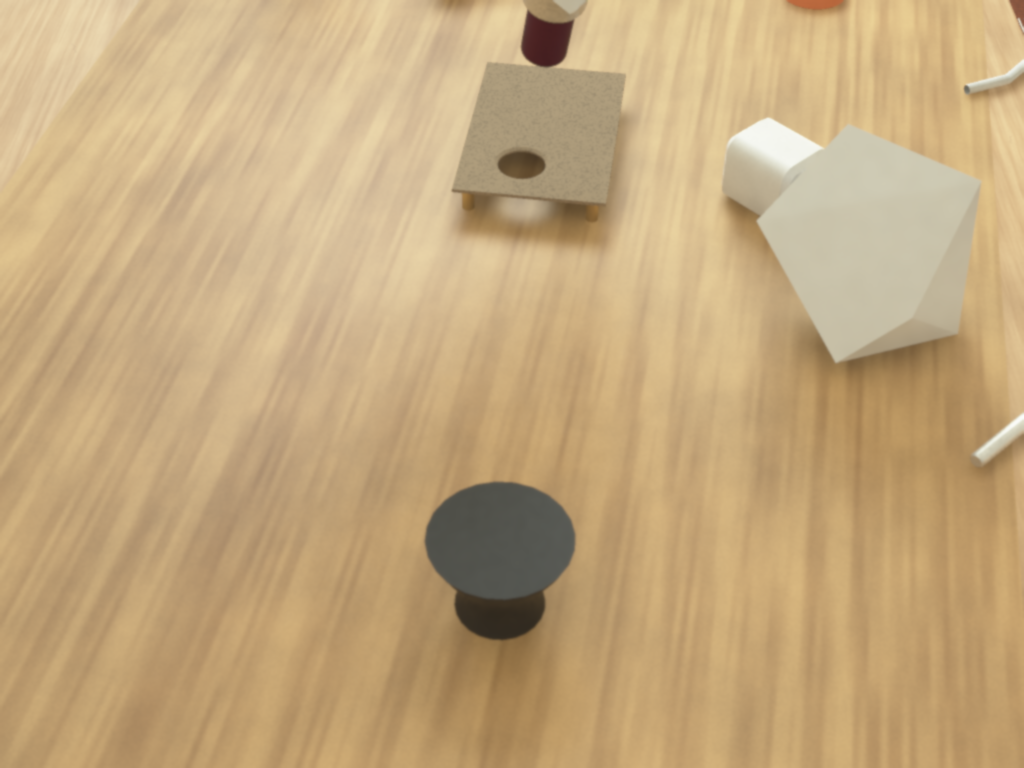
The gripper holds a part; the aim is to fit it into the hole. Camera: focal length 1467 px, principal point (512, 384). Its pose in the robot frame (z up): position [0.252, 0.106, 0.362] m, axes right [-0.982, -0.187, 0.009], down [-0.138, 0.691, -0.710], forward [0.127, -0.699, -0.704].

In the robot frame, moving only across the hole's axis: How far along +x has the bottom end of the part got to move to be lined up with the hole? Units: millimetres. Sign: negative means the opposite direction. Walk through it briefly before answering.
Move right ≈ -7.5 mm, along [-0.99, -0.16, 0.00]
Move farther from the camera ≈ -14.1 mm, along [0.16, -0.99, 0.00]
x: -7.5 × -0.99 + -14.1 × 0.16 = 5.2 mm
Answer: 5.2

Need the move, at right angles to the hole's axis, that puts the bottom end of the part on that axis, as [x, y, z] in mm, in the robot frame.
[5.1, 15.1, 0.0]

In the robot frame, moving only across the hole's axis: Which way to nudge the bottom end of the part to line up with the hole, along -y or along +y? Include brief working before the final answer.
Move right ≈ -7.5 mm, along [-0.99, -0.16, 0.00]
Move farther from the camera ≈ -14.1 mm, along [0.16, -0.99, 0.00]
y: -7.5 × -0.16 + -14.1 × -0.99 = 15.2 mm
Answer: +y

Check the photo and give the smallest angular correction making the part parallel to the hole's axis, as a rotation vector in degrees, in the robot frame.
[17, 9, 0]

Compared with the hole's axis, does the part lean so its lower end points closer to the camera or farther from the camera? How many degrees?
farther, 18°

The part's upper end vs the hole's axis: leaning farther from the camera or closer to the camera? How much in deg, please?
closer, 18°

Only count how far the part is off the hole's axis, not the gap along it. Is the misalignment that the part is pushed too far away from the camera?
Yes

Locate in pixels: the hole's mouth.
(521, 163)

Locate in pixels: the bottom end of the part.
(543, 52)

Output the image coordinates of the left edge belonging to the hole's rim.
(497, 162)

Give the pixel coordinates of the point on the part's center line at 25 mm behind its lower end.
(552, 8)

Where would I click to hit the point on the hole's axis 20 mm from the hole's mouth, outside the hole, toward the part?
(522, 121)

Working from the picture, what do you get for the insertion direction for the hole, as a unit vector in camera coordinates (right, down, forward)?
[-0.01, 0.71, 0.70]

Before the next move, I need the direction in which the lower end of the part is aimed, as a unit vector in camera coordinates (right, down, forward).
[-0.11, 0.45, 0.89]

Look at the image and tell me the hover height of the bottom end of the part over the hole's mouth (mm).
42.3 mm

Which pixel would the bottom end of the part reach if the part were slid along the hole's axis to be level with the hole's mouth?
(540, 142)
